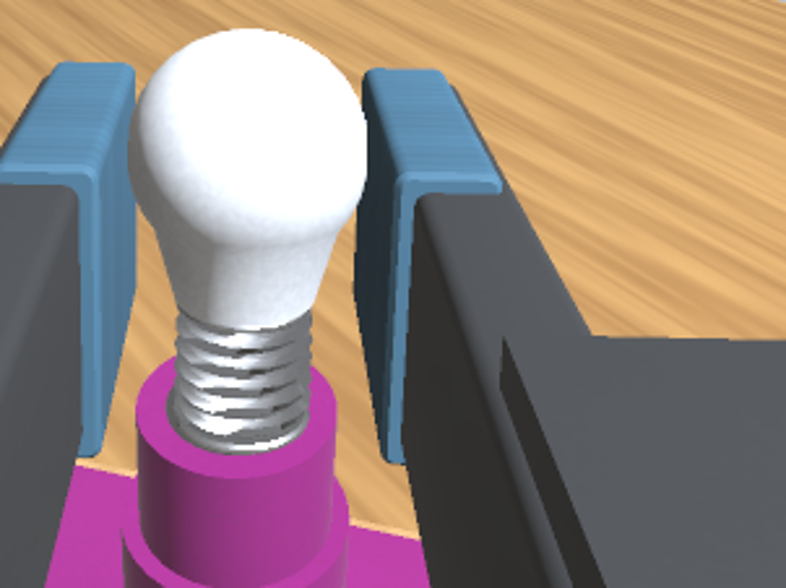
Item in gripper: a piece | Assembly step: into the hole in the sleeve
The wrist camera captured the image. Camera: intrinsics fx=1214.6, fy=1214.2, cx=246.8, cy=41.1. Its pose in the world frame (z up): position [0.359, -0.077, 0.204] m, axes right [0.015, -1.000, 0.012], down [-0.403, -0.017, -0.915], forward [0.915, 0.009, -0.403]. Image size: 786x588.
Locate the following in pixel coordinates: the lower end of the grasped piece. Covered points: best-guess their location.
(241, 418)
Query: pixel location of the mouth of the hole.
(236, 404)
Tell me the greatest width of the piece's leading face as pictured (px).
131 px
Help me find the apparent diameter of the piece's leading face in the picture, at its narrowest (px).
72 px
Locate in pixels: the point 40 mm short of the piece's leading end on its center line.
(249, 38)
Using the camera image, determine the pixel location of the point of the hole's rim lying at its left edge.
(165, 404)
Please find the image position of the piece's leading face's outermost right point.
(307, 420)
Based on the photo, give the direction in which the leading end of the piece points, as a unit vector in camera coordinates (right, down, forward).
[-0.02, 0.97, 0.25]
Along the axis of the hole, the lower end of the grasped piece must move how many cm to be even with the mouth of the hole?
0.31 cm
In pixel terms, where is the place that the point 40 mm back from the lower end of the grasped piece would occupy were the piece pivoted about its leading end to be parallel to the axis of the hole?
(246, 62)
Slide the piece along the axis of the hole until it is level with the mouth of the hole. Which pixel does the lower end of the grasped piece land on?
(241, 442)
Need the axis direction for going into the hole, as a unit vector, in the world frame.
[0.00, 0.00, -1.00]
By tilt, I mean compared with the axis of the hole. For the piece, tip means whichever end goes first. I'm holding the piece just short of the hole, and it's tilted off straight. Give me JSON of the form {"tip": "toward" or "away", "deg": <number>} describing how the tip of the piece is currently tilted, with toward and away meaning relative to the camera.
{"tip": "toward", "deg": 9.2}
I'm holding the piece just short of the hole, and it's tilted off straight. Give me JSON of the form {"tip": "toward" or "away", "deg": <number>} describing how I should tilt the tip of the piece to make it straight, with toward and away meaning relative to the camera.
{"tip": "away", "deg": 9.2}
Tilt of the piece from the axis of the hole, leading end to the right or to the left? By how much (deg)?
left, 0.4°
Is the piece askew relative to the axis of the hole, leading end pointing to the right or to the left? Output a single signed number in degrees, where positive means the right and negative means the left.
-0.4
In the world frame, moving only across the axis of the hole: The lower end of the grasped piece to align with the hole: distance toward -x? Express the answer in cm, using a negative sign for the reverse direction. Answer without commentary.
-0.57
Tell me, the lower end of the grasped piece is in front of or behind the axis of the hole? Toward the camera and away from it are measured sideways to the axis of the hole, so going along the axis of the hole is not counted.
in front
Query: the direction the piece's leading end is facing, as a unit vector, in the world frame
[-0.16, 0.01, -0.99]
